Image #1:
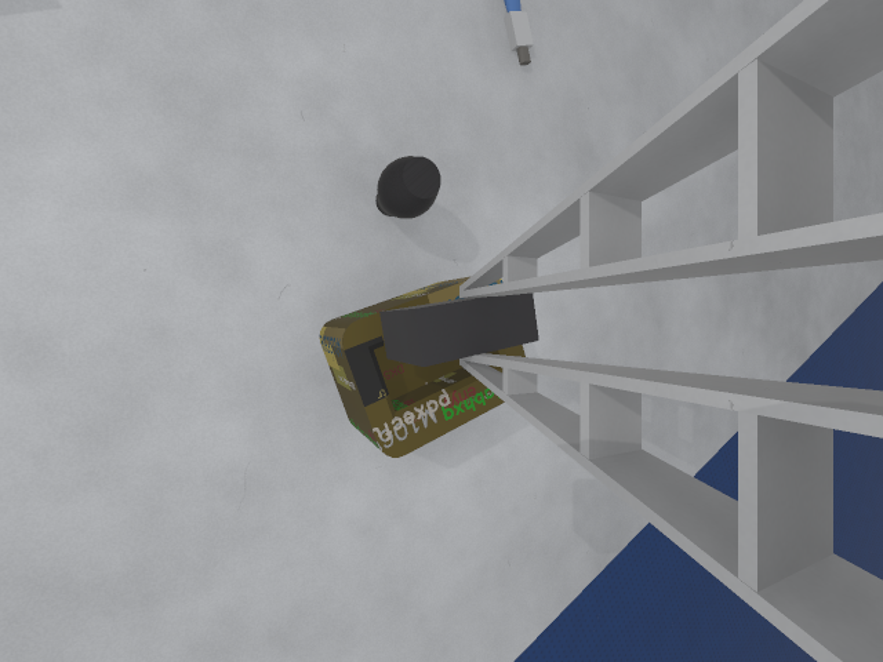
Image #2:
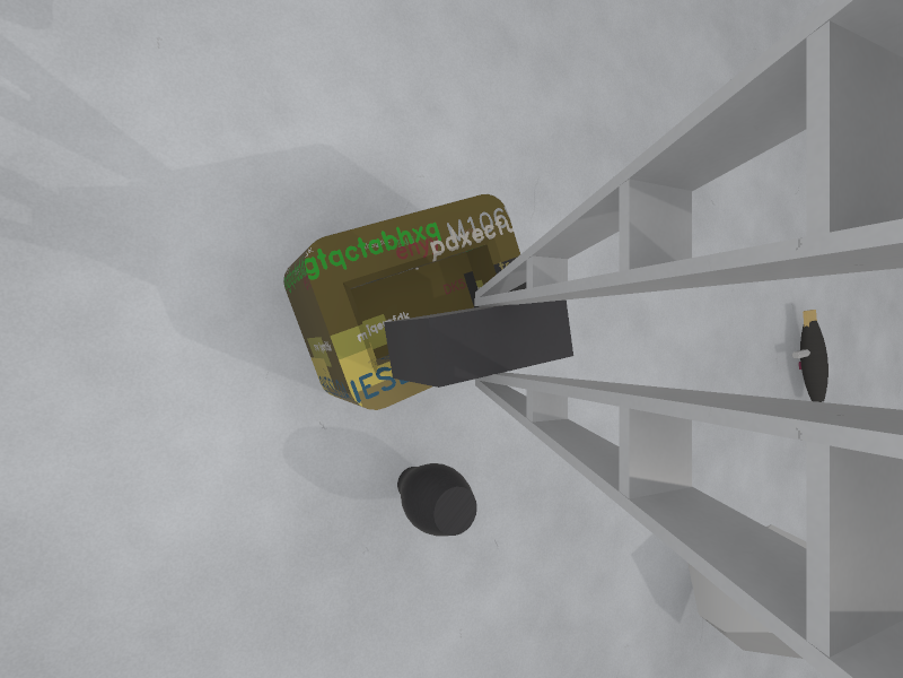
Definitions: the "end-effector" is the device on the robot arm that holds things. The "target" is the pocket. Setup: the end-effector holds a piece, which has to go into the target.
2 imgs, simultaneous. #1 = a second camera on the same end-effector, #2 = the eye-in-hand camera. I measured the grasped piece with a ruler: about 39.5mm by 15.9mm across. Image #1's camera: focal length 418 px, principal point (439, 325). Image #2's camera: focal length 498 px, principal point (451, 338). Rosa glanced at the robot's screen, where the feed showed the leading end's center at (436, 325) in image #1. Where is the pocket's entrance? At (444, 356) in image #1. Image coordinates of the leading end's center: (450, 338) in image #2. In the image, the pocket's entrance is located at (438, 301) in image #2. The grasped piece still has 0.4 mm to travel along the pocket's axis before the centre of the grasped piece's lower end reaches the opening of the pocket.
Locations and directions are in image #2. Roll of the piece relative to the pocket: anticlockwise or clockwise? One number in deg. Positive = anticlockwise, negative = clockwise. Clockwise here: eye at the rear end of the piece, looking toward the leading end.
-10.4

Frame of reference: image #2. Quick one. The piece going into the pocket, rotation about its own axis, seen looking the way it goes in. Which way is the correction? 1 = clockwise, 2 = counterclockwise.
2

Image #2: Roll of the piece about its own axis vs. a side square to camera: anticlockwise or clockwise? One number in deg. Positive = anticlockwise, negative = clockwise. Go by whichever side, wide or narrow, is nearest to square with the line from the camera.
9.1
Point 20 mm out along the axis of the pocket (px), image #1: (473, 361)

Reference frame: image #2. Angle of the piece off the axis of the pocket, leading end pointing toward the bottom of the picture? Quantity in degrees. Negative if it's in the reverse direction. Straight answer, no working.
-0.8
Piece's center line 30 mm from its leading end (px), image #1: (480, 325)

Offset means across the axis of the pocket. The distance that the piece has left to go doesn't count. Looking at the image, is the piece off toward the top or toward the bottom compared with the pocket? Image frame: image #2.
It's off toward the bottom of the image.

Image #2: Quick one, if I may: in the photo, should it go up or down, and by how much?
Up, 11.5 mm
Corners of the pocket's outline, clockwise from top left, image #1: (375, 350), (487, 305), (504, 361), (397, 413)
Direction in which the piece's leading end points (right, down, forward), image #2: [-0.45, 0.00, 0.89]

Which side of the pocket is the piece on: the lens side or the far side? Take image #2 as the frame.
the far side

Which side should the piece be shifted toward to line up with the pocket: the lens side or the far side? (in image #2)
the lens side
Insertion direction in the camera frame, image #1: [-0.44, -0.02, 0.90]
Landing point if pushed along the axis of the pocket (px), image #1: (435, 325)
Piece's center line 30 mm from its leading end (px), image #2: (505, 338)
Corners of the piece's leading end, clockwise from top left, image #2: (383, 322), (502, 303), (509, 353), (392, 378)

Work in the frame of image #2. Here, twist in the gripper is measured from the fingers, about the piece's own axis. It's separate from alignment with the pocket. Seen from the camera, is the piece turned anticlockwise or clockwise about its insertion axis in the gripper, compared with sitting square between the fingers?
Anticlockwise

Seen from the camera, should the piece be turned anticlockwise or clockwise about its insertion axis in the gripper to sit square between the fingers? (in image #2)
Clockwise
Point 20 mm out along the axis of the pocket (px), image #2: (470, 294)
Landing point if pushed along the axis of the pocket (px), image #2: (449, 338)
